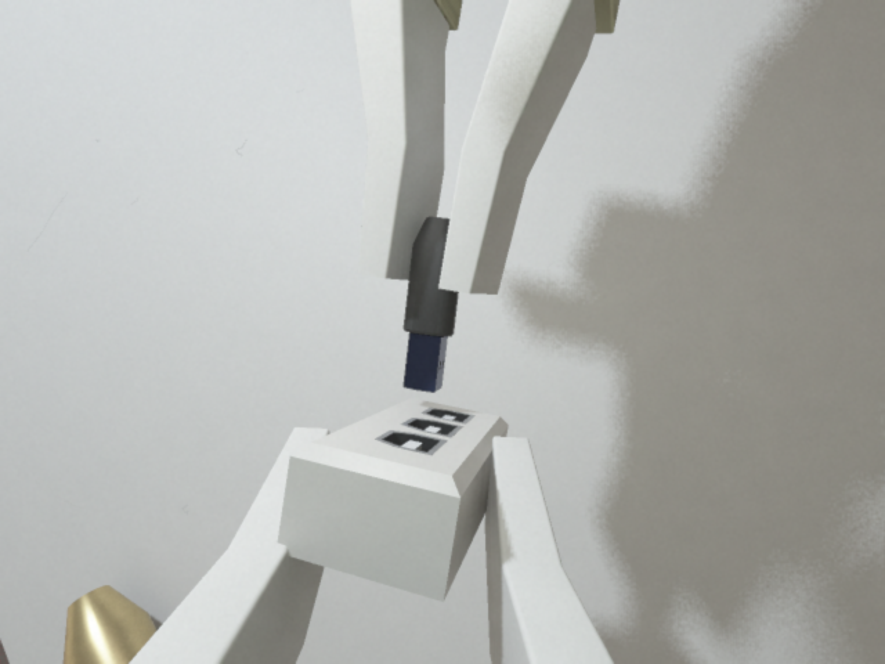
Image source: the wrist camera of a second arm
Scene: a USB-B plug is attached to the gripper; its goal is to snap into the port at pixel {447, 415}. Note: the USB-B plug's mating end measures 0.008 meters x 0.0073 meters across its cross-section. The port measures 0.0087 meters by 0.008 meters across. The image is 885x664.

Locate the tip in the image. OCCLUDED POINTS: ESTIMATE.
(422, 388)
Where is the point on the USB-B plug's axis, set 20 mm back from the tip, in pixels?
(432, 297)
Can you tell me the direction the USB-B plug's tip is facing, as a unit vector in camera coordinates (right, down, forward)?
[-0.12, 0.99, 0.04]
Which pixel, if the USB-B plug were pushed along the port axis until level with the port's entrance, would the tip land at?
(419, 405)
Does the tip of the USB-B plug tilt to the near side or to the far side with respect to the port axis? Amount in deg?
1 deg to the near side
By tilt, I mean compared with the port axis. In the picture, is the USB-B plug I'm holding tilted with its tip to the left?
No
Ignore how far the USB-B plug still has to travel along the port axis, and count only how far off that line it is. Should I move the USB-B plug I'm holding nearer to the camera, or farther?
I should move it nearer.
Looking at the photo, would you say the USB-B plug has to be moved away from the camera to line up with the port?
No
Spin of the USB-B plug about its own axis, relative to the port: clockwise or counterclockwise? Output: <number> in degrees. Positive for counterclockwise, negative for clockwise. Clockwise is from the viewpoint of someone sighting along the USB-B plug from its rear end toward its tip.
4
